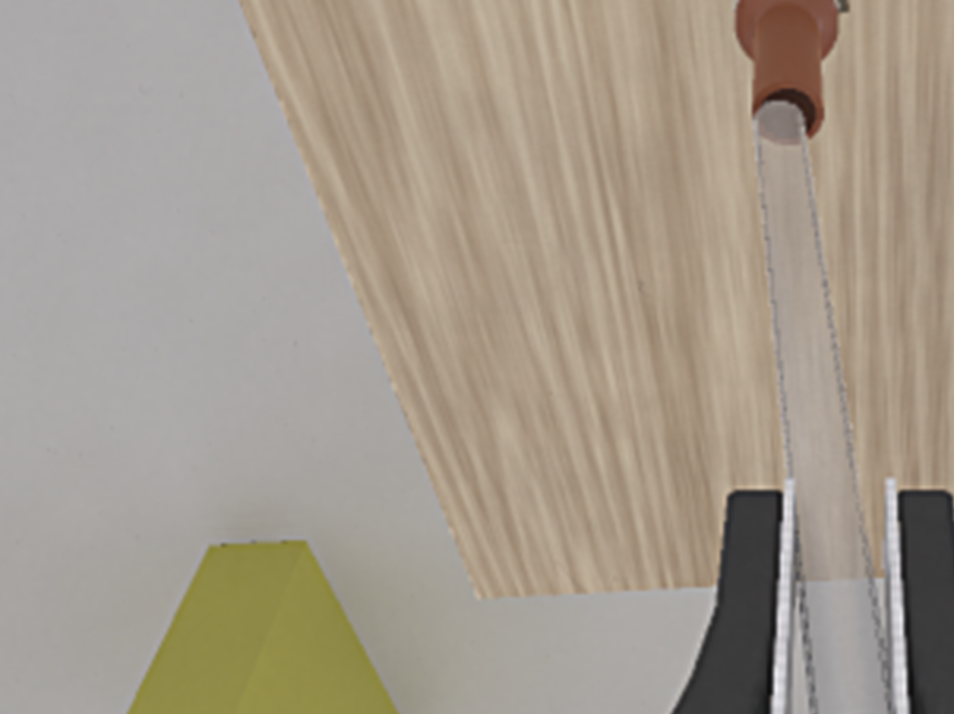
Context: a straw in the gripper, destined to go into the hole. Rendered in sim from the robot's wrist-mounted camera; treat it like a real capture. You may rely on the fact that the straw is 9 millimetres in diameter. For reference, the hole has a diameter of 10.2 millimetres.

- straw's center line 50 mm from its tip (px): (803, 325)
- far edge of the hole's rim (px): (787, 139)
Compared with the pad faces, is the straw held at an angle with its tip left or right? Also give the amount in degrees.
left, 6.4 degrees
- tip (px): (778, 122)
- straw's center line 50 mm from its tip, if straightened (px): (777, 303)
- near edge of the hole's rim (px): (787, 88)
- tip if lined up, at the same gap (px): (788, 124)
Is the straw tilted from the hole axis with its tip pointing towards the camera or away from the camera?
towards
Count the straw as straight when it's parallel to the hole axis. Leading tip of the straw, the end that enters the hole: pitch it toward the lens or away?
Away
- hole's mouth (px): (787, 114)
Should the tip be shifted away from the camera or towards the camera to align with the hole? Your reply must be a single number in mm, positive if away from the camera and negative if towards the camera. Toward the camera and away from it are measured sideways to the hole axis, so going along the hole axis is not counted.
0.3
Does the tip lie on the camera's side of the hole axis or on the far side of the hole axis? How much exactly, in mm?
camera's side, 0.3 mm
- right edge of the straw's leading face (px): (803, 121)
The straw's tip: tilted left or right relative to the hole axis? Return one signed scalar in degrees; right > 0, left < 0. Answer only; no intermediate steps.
-4.2
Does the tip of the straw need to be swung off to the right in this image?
Yes.
